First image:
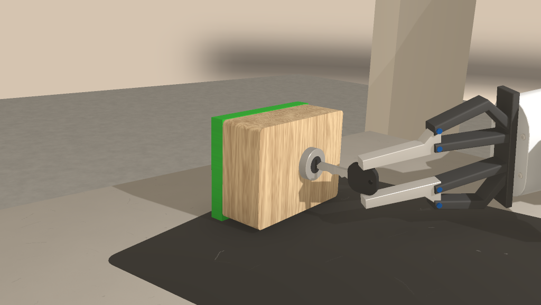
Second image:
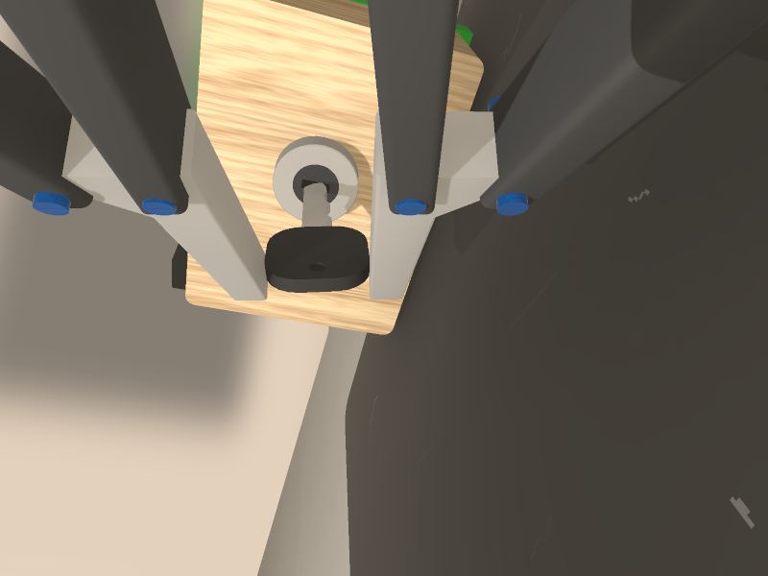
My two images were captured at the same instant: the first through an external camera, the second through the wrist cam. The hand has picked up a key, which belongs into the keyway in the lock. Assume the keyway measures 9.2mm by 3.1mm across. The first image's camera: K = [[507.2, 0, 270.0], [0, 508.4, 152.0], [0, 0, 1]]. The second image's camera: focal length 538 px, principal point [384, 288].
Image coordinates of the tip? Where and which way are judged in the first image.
[317, 165]
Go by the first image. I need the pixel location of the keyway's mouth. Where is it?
[315, 164]
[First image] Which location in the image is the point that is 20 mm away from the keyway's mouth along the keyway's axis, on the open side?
[335, 170]
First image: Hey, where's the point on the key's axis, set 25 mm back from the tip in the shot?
[343, 173]
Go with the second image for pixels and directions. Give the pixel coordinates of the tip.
[318, 187]
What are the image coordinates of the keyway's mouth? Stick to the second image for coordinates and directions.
[315, 186]
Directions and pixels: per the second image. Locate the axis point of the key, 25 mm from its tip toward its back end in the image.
[318, 223]
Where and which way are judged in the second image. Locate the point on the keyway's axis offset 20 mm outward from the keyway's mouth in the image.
[313, 216]
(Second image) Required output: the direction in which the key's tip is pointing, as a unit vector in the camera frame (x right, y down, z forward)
[-0.09, -0.57, 0.82]
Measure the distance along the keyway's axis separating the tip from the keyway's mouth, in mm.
1.6
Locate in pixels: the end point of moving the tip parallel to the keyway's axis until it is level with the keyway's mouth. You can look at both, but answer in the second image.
[318, 185]
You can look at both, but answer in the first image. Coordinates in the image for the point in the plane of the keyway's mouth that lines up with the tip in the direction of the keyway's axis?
[316, 165]
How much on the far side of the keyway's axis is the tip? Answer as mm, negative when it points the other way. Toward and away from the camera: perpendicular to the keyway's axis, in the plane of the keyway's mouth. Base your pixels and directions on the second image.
-0.5
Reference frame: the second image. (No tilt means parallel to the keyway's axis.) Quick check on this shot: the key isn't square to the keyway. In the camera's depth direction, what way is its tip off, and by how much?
Away from the camera, 2°
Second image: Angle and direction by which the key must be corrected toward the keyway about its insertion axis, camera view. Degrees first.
14° clockwise
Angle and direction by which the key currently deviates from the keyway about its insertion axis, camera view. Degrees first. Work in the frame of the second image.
14° counterclockwise
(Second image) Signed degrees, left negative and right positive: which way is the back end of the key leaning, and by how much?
+2°
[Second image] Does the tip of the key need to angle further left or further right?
Further right
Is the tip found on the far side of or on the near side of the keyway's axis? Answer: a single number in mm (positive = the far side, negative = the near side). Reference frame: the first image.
0.9
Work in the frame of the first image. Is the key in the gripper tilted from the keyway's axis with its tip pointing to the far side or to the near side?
Near side
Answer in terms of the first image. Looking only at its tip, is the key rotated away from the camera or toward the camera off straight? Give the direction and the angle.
Toward the camera, 2°
